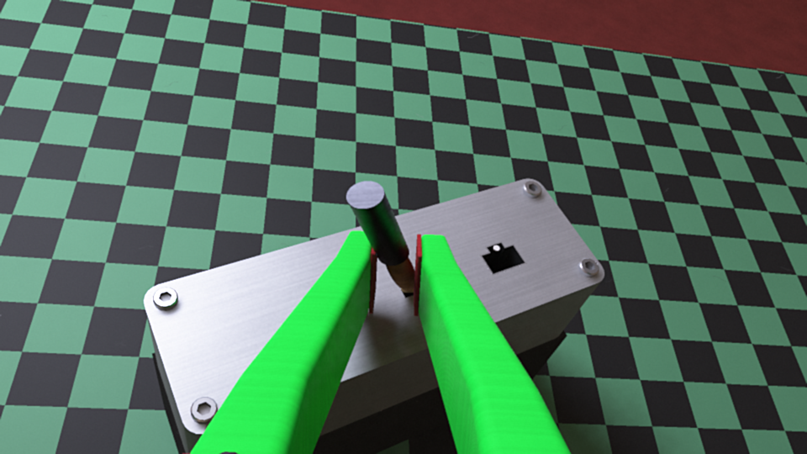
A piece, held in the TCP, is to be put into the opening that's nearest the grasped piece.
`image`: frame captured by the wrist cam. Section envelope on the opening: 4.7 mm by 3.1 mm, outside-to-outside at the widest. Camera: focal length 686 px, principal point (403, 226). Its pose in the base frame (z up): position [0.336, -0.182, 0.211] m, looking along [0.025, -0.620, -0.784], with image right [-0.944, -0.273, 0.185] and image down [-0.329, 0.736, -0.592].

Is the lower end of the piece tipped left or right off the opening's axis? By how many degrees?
Right, 17 degrees
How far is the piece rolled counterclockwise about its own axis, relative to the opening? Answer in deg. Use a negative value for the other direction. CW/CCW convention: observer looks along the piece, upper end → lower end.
-29
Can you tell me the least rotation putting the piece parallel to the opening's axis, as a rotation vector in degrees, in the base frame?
[15, -18, 0]
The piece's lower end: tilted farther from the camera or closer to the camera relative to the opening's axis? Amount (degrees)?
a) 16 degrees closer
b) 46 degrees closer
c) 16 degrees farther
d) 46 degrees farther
c
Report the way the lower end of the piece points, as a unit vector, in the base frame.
[-0.30, -0.26, -0.92]
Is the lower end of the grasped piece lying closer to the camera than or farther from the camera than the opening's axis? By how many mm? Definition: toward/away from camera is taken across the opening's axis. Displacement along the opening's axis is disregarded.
0.0 mm
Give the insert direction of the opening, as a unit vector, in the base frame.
[0.00, 0.00, -1.00]
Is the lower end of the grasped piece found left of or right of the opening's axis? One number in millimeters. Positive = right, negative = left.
0.2
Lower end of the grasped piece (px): (411, 290)
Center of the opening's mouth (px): (410, 291)
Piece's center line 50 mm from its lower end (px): (372, 209)
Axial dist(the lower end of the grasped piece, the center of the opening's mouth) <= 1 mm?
Yes
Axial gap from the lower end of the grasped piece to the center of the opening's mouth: 0.6 mm
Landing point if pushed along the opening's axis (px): (410, 291)
